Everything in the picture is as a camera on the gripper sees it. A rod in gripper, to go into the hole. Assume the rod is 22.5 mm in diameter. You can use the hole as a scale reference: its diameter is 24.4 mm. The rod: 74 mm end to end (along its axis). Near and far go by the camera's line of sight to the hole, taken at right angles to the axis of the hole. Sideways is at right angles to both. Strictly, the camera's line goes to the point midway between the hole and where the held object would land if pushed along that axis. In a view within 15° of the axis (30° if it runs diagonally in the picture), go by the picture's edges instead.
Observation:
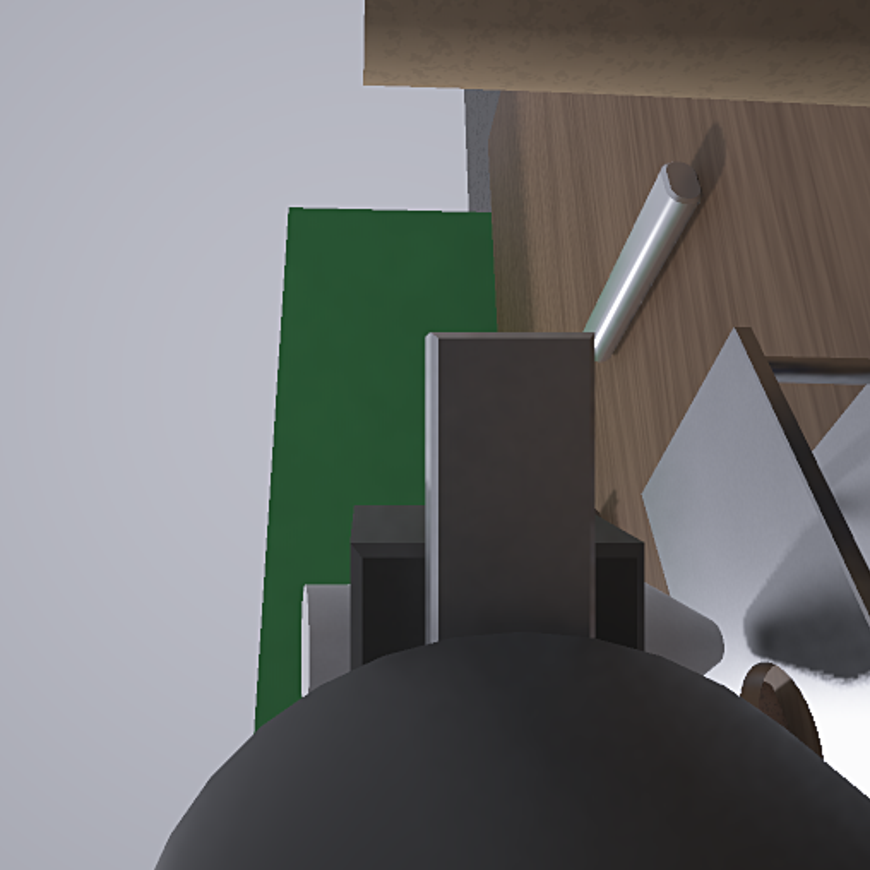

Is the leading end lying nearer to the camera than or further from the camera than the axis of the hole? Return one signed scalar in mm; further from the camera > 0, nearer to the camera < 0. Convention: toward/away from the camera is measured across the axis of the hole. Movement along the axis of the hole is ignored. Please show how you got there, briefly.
Leading end at (710, 641), hole at (777, 741)
Gap along the axis ≈ 4.5 mm
Pushed straight in, it lands at (735, 641)
Its miss has a component of 25.5 px further from the camera
Scale that way ≈ 2.95 px/mm
Offset = 25.5 / 2.95 = 8.6 mm
Answer: +8.6

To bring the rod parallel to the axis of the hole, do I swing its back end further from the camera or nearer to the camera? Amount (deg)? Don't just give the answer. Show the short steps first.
If it were straight, the rod would be seen about 65° from end-on
It's seen about 58° from end-on
Its back end leans 65 - 58 = 7° nearer to the camera, so its leading end points further from the camera
Answer: 7° further

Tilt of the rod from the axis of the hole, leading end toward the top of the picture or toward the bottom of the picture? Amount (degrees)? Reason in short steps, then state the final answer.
Leading end at (710, 641)
50 mm back along its center line: (444, 649)
If it were straight, that would be at (437, 636)
The difference has a component of 15.2 px toward the bottom of the picture
At about 5.97 px/mm, that's 15.2 / 5.97 = 2.5 mm
Its back end leans asin(2.5 / 50) = 3° that way, so its leading end points toward the top of the picture
Answer: 3° up

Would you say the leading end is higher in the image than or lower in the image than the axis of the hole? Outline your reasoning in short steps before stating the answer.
Leading end at (710, 641), hole at (777, 741)
Gap along the axis ≈ 4.5 mm
Pushed straight in, it lands at (735, 641)
Its miss has a component of 100.5 px toward the top of the picture
Scale that way ≈ 6.35 px/mm
Offset = 100.5 / 6.35 = 15.8 mm
Answer: higher
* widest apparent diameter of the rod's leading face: 46 px
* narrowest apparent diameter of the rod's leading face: 24 px
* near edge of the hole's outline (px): (822, 747)
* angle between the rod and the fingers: 82°
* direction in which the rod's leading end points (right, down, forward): [0.99, 0.02, 0.14]
